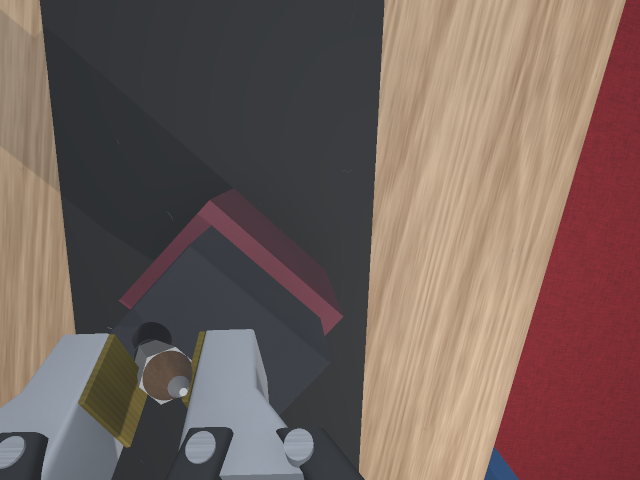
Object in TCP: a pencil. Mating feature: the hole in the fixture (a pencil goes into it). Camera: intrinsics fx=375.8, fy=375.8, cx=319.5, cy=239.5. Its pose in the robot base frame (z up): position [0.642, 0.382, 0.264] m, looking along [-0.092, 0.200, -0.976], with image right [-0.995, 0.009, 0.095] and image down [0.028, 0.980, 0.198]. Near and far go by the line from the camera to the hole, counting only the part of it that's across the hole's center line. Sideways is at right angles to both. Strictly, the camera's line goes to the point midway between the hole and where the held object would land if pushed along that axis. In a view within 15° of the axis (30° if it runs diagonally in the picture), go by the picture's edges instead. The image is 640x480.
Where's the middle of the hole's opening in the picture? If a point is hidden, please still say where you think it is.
x=152, y=339

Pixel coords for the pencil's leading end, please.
x=150, y=354

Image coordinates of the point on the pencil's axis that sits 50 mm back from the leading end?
x=160, y=366

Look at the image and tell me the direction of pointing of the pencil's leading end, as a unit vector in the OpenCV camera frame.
[-0.44, 0.21, 0.87]

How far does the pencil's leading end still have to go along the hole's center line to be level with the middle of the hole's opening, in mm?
8 mm

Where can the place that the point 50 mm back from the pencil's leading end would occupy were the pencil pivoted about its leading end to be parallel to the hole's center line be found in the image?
x=70, y=467

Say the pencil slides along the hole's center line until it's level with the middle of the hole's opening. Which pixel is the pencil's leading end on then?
x=157, y=343

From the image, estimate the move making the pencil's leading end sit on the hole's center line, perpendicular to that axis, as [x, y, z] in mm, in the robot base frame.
[1.9, -1.4, 0.0]

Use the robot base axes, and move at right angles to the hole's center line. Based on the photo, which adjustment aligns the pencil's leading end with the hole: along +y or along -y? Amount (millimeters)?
-y, 1 mm

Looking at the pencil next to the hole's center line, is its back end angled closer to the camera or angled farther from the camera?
Closer

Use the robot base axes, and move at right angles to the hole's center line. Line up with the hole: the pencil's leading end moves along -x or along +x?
+x

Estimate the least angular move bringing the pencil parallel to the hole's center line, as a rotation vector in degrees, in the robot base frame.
[-23, 22, 0]

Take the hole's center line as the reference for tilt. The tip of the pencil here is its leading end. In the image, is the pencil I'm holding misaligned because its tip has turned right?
No

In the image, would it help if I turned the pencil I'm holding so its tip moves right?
Yes

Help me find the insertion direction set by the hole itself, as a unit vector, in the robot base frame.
[0.00, 0.00, -1.00]

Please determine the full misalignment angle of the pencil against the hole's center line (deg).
32°
